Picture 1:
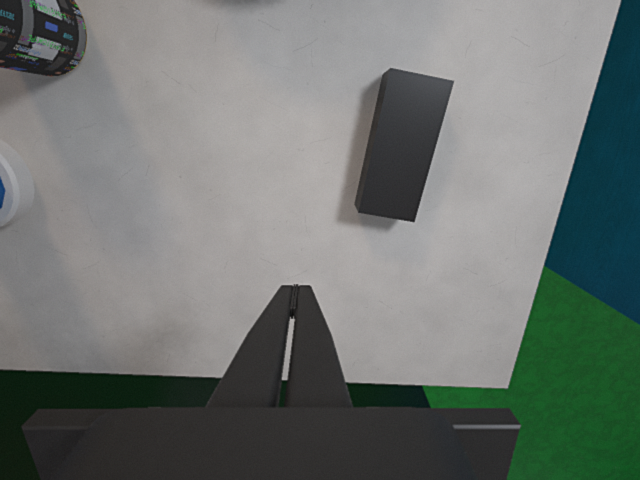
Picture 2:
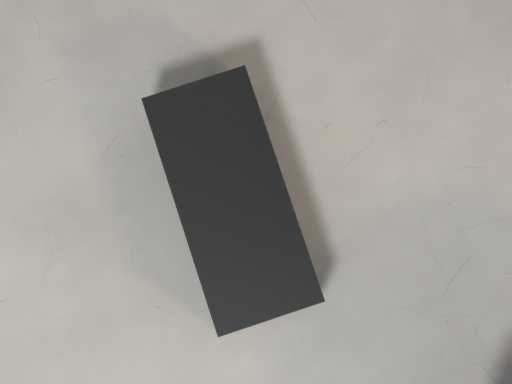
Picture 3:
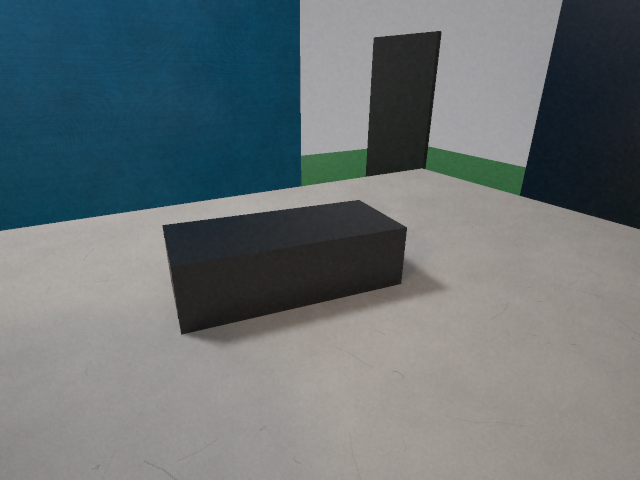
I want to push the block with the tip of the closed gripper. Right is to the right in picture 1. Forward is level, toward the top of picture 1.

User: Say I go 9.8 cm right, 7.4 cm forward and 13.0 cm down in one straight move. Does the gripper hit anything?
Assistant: No
